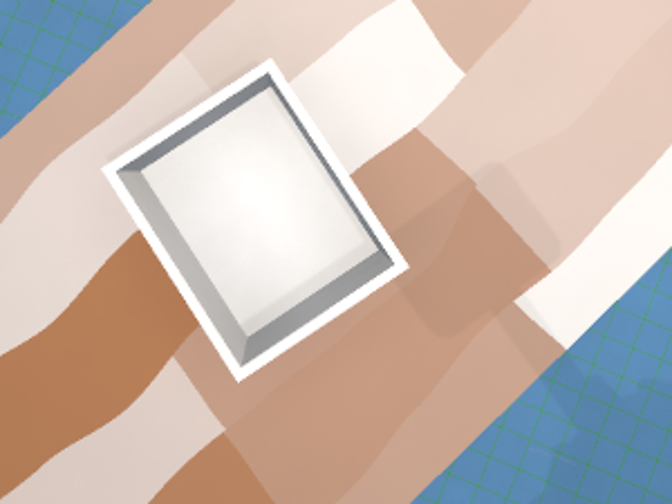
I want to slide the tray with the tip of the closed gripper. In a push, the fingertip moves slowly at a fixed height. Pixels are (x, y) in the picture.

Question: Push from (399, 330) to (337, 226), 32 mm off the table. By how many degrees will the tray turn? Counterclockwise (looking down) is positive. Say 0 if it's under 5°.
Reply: 16
